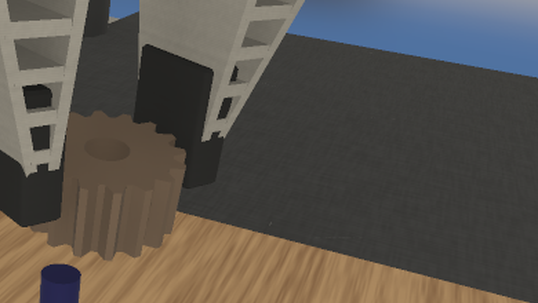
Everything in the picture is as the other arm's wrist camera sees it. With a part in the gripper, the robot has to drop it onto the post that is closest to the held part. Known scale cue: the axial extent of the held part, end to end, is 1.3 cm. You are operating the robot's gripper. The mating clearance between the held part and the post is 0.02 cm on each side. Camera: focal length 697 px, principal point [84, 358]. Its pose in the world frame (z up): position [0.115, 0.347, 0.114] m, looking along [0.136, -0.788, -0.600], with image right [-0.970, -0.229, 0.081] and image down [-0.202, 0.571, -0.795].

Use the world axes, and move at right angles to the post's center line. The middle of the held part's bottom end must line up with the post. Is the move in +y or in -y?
+y
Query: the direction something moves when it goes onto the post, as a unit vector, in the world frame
[0.00, 0.00, -1.00]
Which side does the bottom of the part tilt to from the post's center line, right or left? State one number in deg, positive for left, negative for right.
+1
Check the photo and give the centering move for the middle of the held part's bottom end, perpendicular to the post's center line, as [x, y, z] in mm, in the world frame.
[4.8, 5.8, 0.0]
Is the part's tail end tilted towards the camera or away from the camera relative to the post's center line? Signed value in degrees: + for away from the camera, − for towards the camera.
-9
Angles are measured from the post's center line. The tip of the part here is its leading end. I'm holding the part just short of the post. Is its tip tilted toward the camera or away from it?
Away from the camera.
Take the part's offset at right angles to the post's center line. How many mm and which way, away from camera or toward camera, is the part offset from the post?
4.8 mm away from the camera.
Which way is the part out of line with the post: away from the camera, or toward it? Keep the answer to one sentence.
It is out of line away from the camera.
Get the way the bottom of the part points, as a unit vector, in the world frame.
[0.04, -0.14, -0.99]
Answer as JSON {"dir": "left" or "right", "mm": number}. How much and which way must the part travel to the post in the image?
{"dir": "left", "mm": 5.9}
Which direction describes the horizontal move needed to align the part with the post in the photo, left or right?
Left
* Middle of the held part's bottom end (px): [99, 214]
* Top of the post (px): [61, 273]
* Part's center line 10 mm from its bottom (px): [105, 164]
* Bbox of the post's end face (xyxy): [41, 263, 80, 284]
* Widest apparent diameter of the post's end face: 40 px
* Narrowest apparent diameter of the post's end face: 20 px
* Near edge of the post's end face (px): [59, 283]
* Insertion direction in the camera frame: [-0.08, 0.80, 0.60]
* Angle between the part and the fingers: 9 degrees
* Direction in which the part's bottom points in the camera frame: [-0.09, 0.70, 0.71]
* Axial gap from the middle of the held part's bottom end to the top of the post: 9.9 mm
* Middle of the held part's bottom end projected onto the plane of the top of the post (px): [94, 263]
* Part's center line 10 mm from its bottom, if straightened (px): [104, 160]
